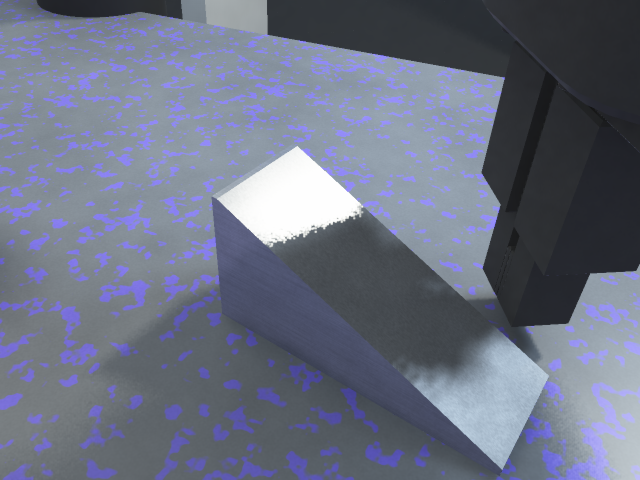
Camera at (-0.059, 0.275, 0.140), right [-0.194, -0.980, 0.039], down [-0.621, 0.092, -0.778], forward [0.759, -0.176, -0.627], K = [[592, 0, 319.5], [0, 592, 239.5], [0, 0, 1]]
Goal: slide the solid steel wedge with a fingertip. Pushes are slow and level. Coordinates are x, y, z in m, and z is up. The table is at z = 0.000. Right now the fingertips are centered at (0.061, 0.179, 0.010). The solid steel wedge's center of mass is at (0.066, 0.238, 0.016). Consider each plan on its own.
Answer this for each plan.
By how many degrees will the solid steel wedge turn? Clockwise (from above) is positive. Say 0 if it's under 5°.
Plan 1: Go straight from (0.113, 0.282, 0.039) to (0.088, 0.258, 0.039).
0
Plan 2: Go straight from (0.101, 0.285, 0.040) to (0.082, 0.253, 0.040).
0
